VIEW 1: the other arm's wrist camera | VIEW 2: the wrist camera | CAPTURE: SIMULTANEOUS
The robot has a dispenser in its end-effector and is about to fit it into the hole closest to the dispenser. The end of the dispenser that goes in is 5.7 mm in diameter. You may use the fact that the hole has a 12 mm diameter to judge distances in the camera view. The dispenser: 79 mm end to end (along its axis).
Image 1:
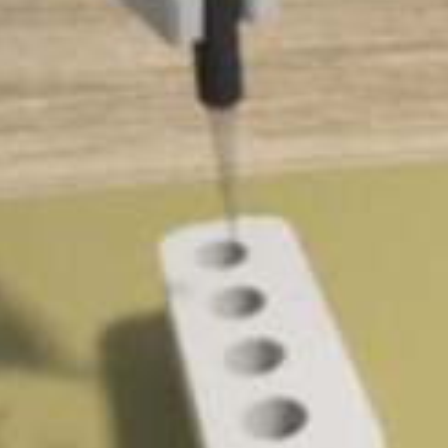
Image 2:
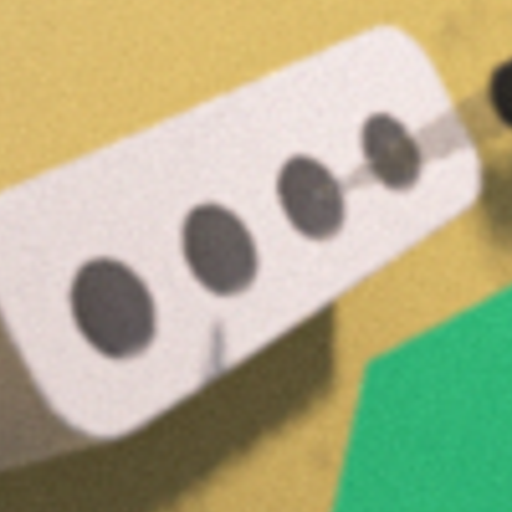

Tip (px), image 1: (233, 239)
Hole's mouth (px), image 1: (236, 302)
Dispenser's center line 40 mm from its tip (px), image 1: (215, 43)
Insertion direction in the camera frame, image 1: [0.04, 0.81, 0.59]
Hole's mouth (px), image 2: (220, 250)
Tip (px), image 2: (313, 200)
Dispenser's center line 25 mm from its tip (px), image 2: (478, 118)
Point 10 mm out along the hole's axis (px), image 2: (274, 227)
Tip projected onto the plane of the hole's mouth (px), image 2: (226, 237)
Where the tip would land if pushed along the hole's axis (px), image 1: (242, 306)
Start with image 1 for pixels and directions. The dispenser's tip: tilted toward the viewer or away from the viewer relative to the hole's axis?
Away
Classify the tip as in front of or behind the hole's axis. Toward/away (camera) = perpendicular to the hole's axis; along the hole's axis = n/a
In front
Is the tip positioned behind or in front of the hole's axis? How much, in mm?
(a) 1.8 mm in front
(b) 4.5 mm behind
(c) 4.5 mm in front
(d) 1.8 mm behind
a
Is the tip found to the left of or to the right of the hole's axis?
Right
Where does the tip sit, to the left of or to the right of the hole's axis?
Right
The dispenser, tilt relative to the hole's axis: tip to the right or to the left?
Left
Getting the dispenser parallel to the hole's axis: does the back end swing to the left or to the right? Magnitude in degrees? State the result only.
Left, 2°
